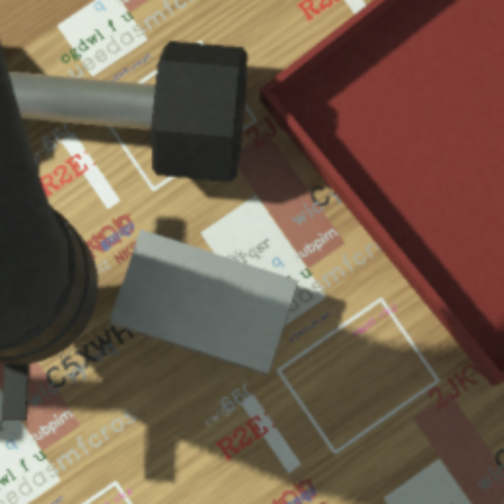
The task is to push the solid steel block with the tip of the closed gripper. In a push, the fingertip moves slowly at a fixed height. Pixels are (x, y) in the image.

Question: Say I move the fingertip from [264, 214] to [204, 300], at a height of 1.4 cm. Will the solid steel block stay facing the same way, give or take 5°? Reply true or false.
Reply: true
